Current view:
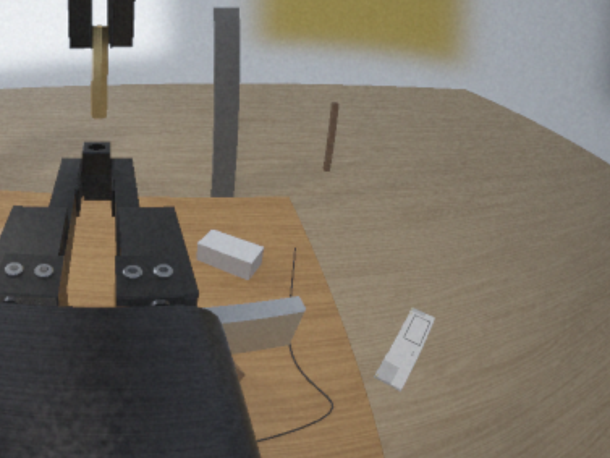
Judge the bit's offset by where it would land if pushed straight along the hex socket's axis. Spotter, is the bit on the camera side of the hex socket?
No

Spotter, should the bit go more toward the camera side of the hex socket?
Yes
